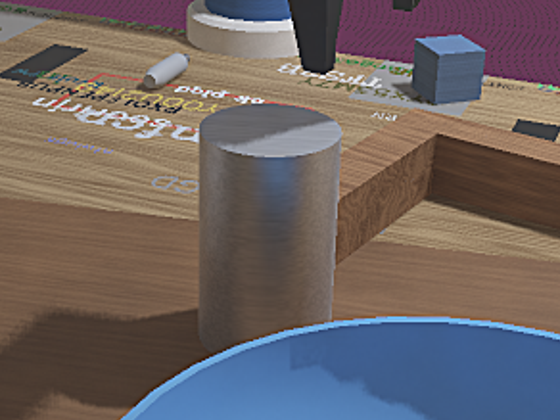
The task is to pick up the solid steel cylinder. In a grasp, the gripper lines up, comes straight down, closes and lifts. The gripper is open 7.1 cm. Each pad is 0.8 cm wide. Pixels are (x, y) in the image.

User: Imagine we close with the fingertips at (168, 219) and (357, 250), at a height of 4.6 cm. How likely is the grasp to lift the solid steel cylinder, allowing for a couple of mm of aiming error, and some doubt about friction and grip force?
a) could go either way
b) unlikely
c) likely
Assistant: a
